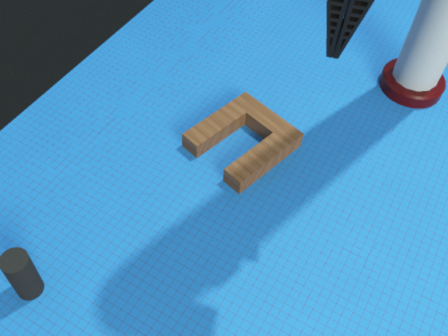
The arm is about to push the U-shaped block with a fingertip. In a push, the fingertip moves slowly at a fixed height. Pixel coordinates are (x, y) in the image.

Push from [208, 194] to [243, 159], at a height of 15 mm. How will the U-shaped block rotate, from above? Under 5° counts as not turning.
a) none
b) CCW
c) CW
b
